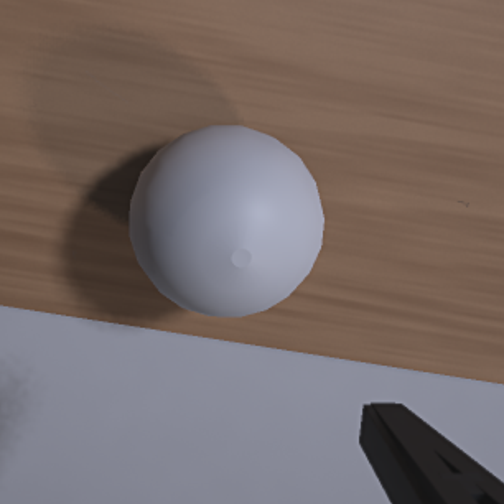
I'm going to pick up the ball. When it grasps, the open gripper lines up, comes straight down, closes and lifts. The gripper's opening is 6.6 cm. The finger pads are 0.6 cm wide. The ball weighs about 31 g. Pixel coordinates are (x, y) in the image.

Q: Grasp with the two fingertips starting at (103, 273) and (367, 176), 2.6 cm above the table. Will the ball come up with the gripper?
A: Yes
